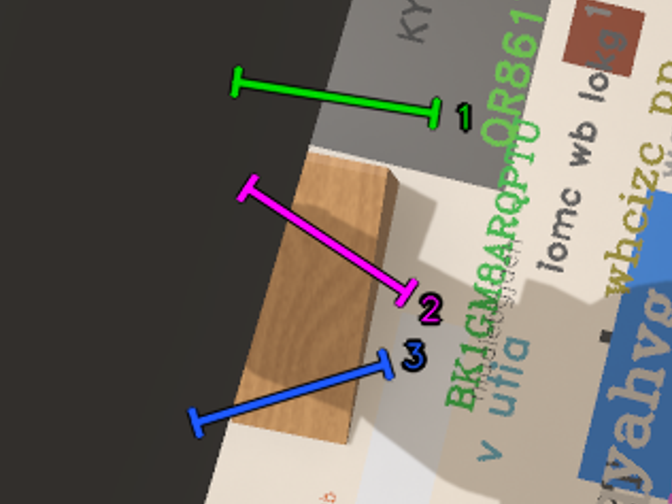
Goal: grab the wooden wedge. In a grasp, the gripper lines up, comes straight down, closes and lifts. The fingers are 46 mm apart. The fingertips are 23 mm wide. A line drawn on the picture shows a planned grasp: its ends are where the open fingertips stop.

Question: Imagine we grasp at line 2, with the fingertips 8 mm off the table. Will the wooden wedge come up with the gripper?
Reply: Yes
